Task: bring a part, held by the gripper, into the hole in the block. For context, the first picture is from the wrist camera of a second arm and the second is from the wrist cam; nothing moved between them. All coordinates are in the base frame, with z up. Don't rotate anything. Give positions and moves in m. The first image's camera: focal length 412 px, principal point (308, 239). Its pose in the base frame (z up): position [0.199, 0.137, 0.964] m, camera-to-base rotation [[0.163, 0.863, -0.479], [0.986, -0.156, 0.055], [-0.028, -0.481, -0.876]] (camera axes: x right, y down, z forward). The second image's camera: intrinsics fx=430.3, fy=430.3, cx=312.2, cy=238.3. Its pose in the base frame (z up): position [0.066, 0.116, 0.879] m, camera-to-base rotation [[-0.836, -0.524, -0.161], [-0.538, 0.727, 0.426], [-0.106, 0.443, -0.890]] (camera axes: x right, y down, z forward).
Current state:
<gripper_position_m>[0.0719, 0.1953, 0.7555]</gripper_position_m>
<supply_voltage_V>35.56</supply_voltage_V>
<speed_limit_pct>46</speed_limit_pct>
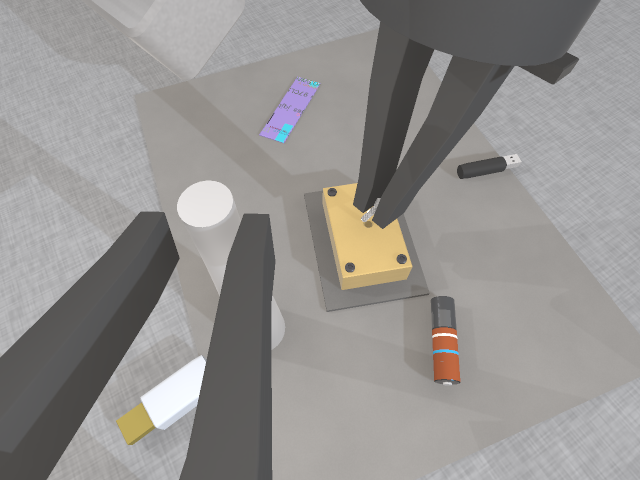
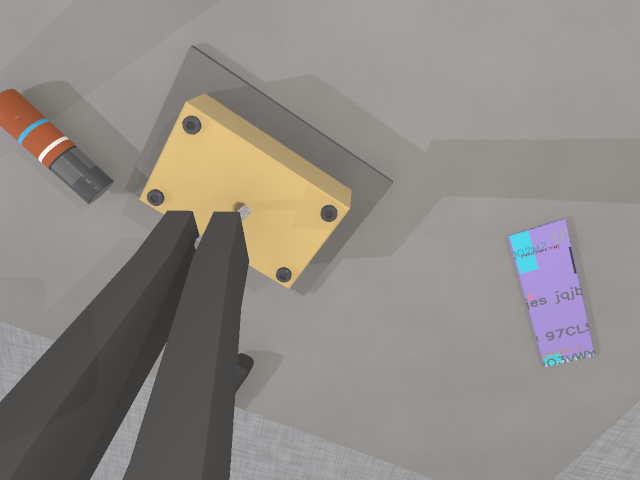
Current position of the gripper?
[0.0719, 0.1953, 0.7555]
